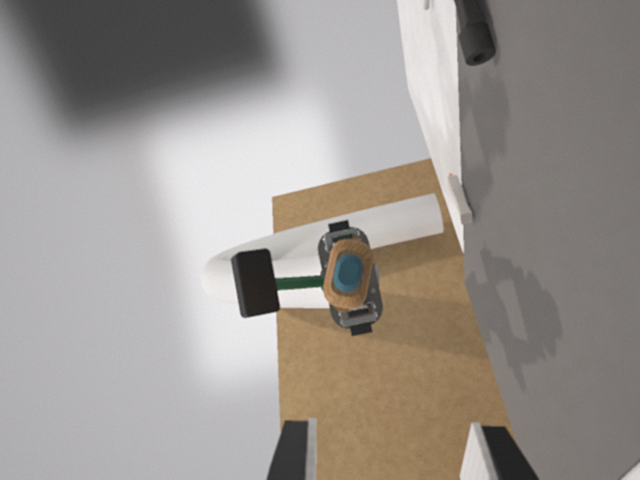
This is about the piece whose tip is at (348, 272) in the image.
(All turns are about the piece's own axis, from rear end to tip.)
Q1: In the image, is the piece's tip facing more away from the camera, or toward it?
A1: toward
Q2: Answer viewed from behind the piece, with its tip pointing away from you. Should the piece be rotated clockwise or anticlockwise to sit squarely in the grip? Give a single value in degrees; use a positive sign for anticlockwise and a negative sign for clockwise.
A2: -24
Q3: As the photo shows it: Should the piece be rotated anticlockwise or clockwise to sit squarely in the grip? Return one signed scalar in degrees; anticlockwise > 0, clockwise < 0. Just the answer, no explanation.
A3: 24
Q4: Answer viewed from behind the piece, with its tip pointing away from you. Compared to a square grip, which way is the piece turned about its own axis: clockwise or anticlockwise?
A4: anticlockwise
